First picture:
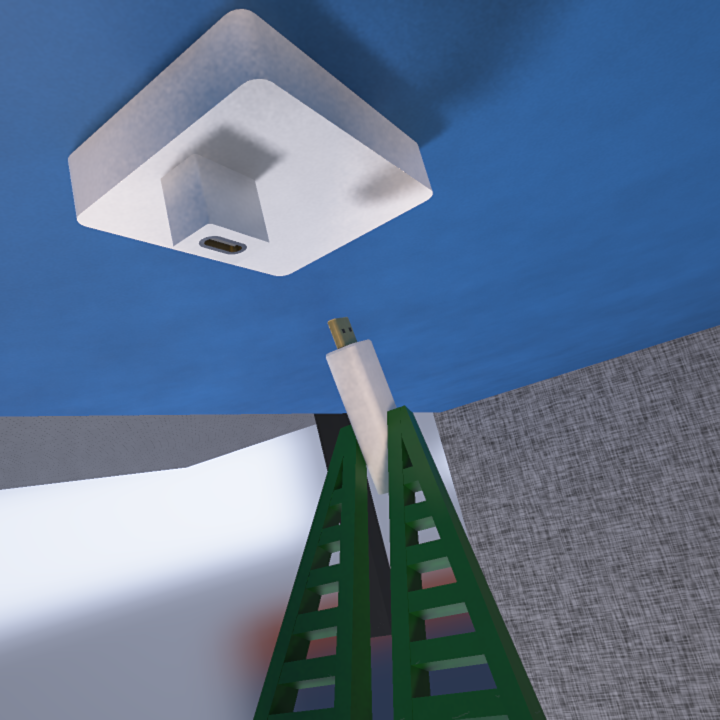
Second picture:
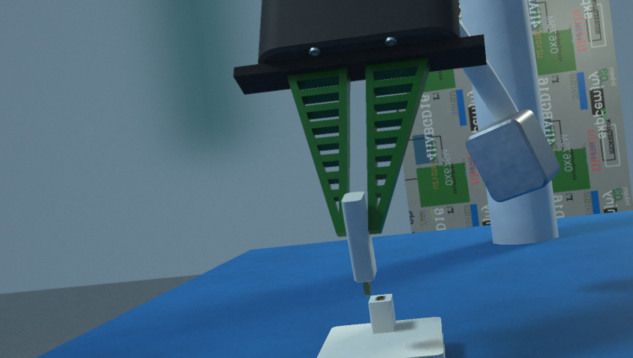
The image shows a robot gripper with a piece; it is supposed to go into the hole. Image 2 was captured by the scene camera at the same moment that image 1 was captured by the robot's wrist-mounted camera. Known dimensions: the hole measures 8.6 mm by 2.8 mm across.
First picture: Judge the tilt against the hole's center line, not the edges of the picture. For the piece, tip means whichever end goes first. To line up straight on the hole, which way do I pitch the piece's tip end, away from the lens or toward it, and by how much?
Away from the lens, 11°

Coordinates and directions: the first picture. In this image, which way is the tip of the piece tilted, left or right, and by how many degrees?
Left, 7 degrees

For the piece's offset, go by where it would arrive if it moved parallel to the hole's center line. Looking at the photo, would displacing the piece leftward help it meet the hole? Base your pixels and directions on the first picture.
Yes

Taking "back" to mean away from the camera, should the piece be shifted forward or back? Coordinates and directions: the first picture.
forward
